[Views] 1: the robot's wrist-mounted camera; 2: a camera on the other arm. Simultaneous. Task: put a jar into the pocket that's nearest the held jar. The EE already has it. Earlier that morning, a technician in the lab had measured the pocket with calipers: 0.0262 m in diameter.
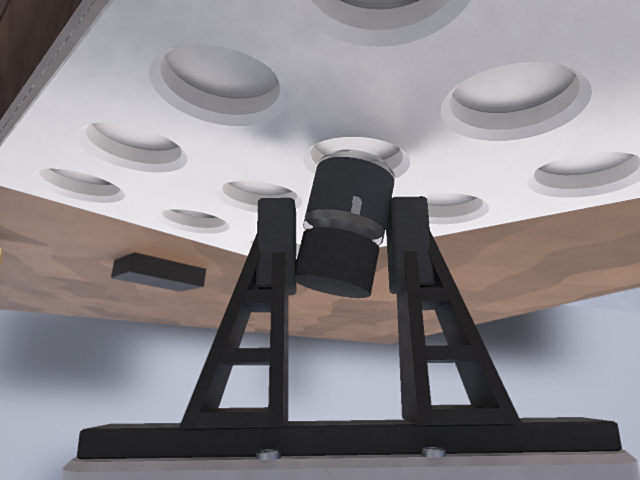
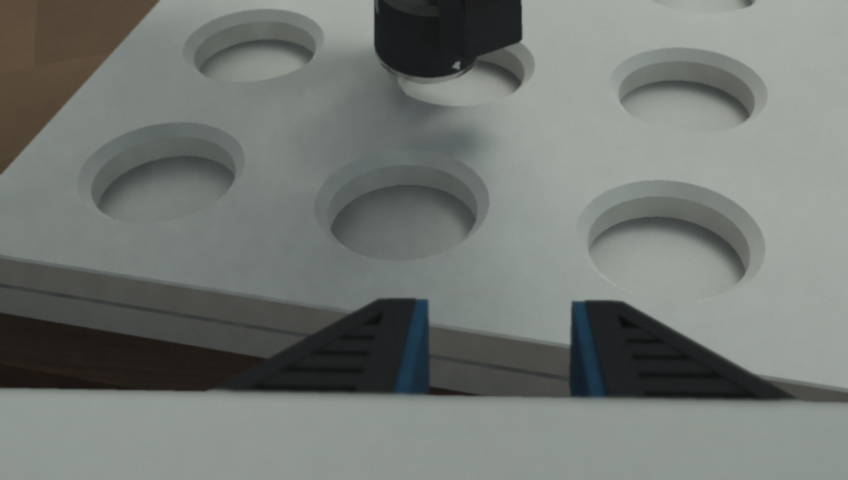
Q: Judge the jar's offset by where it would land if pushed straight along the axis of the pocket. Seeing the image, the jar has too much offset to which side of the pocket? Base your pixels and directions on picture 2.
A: The left

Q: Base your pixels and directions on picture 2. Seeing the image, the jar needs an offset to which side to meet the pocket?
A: The right

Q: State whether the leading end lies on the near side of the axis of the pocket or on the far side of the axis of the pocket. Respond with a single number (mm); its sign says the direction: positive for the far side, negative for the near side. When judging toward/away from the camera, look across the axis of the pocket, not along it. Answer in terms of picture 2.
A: -3.8

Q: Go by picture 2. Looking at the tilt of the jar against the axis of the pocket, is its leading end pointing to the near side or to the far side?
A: Far side

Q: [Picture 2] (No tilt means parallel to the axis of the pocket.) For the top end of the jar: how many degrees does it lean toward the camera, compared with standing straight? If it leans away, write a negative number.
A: +7°

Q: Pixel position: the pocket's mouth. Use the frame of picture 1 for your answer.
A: [356, 163]

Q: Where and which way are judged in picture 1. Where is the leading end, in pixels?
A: [357, 165]

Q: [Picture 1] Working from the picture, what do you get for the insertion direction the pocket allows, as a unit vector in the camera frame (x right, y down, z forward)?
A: [0.07, -0.95, 0.29]

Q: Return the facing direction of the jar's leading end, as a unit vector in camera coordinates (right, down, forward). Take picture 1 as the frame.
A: [0.22, -0.93, 0.28]

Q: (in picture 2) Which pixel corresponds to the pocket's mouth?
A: [460, 64]

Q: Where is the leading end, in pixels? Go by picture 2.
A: [426, 56]

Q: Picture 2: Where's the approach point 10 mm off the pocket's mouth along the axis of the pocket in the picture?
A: [459, 20]

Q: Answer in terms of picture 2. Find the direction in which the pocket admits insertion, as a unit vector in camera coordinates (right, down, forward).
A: [0.04, 0.75, 0.66]

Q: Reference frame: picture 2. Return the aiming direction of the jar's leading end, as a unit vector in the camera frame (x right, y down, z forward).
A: [-0.03, 0.66, 0.75]

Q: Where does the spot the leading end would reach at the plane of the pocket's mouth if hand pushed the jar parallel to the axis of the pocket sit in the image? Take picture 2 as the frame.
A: [427, 75]

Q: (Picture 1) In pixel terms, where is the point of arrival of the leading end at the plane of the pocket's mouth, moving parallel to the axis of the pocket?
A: [358, 150]
